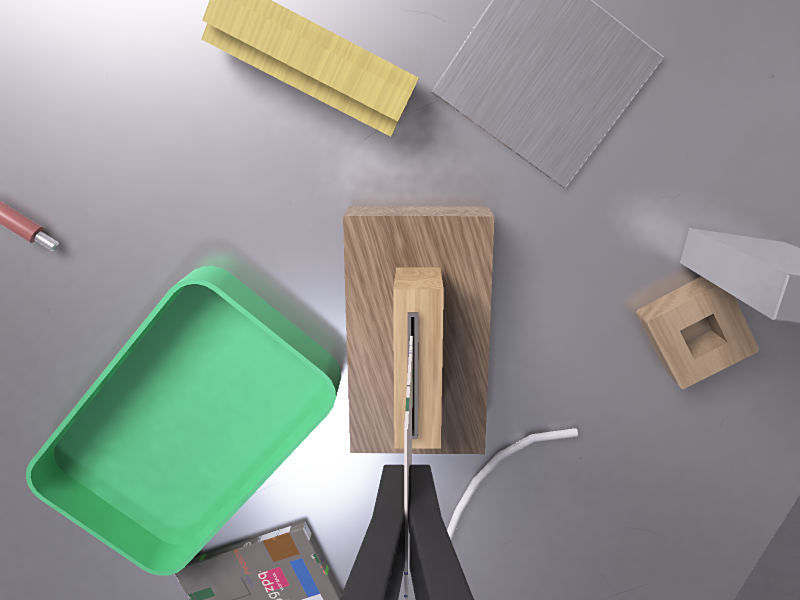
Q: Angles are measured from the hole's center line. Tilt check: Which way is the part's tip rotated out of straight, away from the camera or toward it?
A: The tip is rotated 4.9° away from the camera.
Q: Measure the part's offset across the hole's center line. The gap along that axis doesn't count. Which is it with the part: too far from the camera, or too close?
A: Too close to the camera, 2.0 mm.
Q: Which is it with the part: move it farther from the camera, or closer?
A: Move it farther from the camera, 2.0 mm.
